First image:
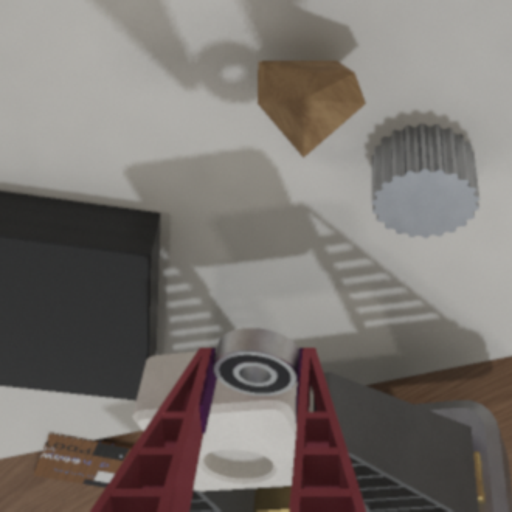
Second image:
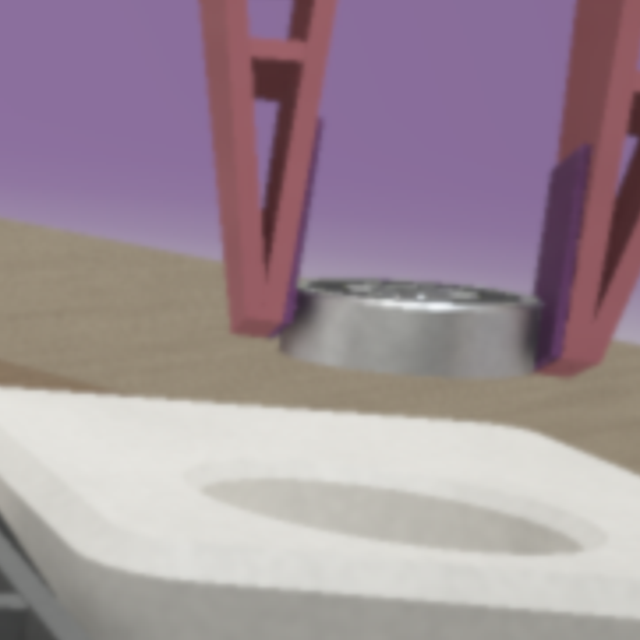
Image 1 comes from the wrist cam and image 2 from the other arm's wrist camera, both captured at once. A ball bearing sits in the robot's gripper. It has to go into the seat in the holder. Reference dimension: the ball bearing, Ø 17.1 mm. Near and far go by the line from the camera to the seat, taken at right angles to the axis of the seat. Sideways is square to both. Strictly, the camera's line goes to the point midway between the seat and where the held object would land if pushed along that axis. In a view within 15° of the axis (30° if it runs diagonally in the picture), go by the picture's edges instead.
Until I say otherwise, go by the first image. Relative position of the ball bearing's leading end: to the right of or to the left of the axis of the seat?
Right
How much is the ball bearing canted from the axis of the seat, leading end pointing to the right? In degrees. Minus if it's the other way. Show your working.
Leading end at (259, 351)
10 mm back along its center line: (251, 396)
If it were straight, that would be at (253, 396)
The difference has a component of 2.0 px to the left
At about 5.13 px/mm, that's 2.0 / 5.13 = 0.4 mm
Its rear end leans asin(0.4 / 10) = 2° that way, so its leading end points to the right
Answer: 2
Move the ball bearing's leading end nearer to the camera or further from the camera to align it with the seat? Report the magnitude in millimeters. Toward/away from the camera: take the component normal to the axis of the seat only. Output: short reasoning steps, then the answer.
The first image: leading end at (259, 351), seat at (238, 467)
The second image: leading end at (402, 358), seat at (386, 502)
Let g be the gap along the axis, d the offset away from the first image's camera, and s the offset to the right in the first image
s ≈ 1.2 mm
In the first image it looks -22.2 mm out along the axis: 0.91 g + 0.4 d = -22.2
In the second image it looks 11.2 mm out along the axis: 0.98 g - 0.19 d + 0.01 s = 11.2
Solving: g = 0.5 mm, d = -56.5 mm
Answer: Further, 56.5 mm
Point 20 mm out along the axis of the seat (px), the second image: (453, 122)
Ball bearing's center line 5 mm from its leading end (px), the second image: (410, 294)
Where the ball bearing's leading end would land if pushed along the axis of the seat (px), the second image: (401, 365)
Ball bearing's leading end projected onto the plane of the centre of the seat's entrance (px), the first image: (259, 349)
